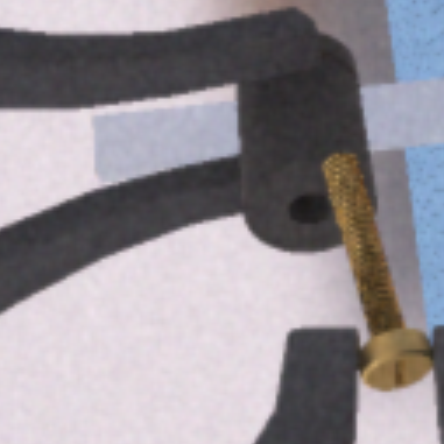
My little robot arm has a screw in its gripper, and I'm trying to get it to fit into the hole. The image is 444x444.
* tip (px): (339, 162)
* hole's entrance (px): (310, 209)
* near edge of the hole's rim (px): (308, 193)
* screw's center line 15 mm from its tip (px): (372, 277)
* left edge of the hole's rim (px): (288, 212)
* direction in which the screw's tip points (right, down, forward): [-0.24, -0.70, 0.67]
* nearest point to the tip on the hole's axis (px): (311, 212)
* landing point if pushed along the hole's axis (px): (339, 159)
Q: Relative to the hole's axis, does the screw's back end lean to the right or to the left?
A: right
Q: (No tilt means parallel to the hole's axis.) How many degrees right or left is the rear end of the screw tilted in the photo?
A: 7° right.
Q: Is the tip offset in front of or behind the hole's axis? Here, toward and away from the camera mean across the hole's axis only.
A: in front
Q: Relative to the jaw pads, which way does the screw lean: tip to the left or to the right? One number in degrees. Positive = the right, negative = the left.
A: -14
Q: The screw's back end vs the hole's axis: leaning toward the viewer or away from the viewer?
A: away
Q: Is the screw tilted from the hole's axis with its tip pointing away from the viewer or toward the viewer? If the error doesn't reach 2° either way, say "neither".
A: toward
